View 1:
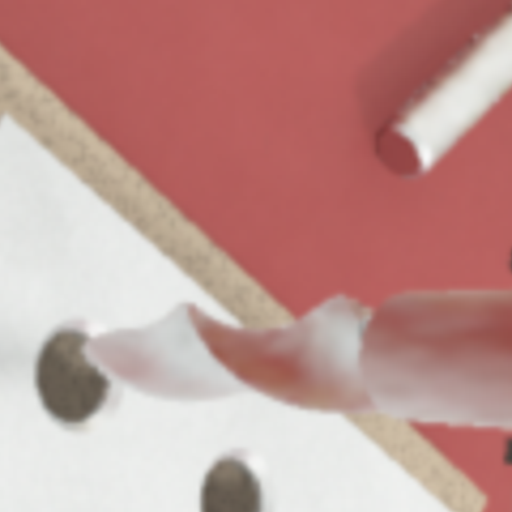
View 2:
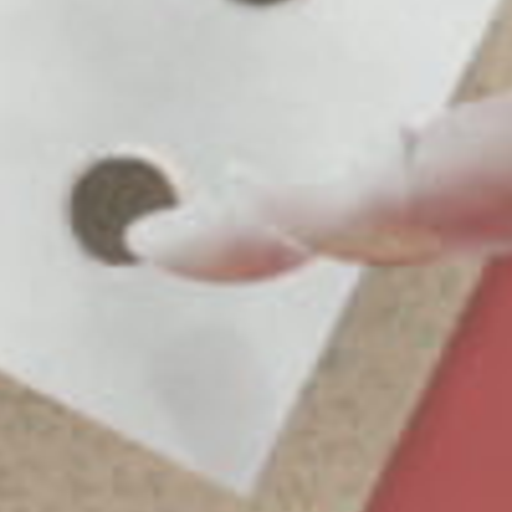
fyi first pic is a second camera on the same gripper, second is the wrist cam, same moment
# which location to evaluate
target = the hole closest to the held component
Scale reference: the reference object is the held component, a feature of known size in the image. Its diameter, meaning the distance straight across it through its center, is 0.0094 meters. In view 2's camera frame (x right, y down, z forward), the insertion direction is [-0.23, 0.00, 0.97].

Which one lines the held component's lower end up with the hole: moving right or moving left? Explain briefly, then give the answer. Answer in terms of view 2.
Leading end at (176, 234), hole at (127, 210)
Gap along the axis ≈ 9.5 mm
Pushed straight in, it lands at (150, 234)
Its miss has a component of 23.0 px right
Scale that way ≈ 11.22 px/mm
Offset = 23.0 / 11.22 = 2.0 mm
=> left
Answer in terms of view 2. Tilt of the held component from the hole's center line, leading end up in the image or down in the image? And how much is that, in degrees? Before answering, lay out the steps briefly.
Leading end at (176, 234)
30 mm back along its center line: (361, 201)
If it were straight, that would be at (285, 233)
The difference has a component of 32.2 px up in the image
At about 14.93 px/mm, that's 32.2 / 14.93 = 2.2 mm
Its tail end leans asin(2.2 / 30) = 4° that way, so its leading end points down in the image
=> 4° down
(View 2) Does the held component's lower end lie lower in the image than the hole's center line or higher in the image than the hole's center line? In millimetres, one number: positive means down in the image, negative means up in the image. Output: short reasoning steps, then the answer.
Leading end at (176, 234), hole at (127, 210)
Gap along the axis ≈ 9.5 mm
Pushed straight in, it lands at (150, 234)
Its miss has a component of 23.8 px down in the image
Scale that way ≈ 11.51 px/mm
Offset = 23.8 / 11.51 = 2.1 mm
=> +2.1
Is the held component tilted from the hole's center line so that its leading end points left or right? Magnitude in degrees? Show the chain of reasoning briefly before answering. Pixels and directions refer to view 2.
Leading end at (176, 234)
30 mm back along its center line: (361, 201)
If it were straight, that would be at (285, 233)
The difference has a component of 79.3 px right
At about 14.22 px/mm, that's 79.3 / 14.22 = 5.6 mm
Its tail end leans asin(5.6 / 30) = 11° that way, so its leading end points left
=> 11° left
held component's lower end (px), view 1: (124, 350)
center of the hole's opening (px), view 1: (80, 375)
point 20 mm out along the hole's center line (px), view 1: (212, 368)
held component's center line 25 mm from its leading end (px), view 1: (268, 353)
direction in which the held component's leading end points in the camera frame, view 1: [-0.48, -0.07, 0.87]
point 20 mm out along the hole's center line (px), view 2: (183, 206)
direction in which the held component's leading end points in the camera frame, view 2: [-0.41, 0.08, 0.91]
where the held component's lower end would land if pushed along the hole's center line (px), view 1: (65, 354)
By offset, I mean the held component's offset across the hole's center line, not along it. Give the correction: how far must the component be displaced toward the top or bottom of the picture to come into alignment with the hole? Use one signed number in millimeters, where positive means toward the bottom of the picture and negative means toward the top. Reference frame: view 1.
+2.3 mm
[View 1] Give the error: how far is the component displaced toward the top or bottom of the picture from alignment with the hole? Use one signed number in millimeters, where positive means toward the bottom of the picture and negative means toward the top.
-2.3 mm
